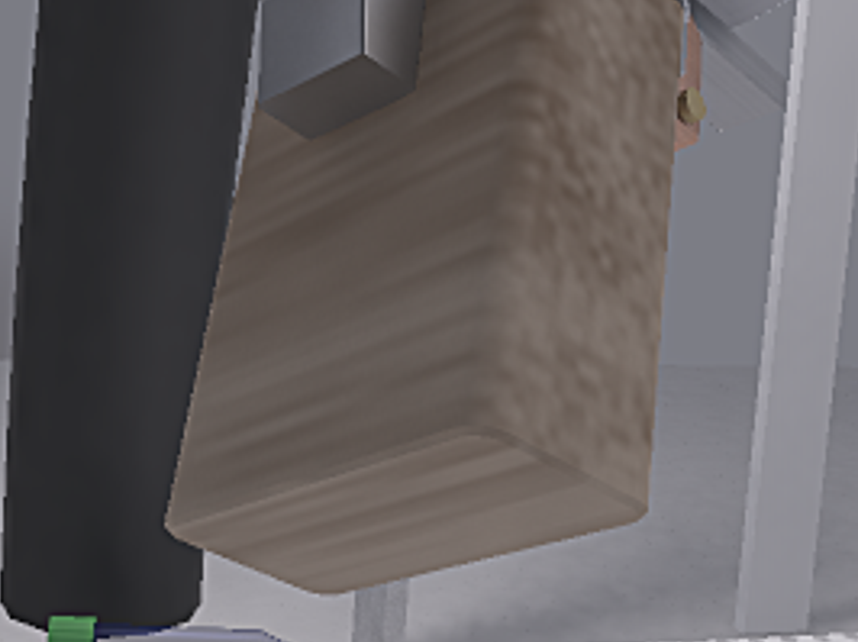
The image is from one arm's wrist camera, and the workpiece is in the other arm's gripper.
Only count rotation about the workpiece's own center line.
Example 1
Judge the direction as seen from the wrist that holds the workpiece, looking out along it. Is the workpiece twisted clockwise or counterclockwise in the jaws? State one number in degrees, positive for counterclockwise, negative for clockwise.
-4
